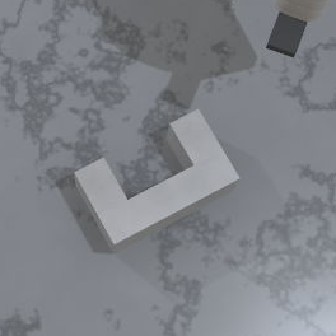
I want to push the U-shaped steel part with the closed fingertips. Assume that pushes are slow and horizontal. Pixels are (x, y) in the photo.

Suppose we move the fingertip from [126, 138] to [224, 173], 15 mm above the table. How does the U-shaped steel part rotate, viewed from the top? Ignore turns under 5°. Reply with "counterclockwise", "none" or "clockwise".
clockwise

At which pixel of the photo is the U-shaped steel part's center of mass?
[159, 188]

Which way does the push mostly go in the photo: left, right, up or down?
right
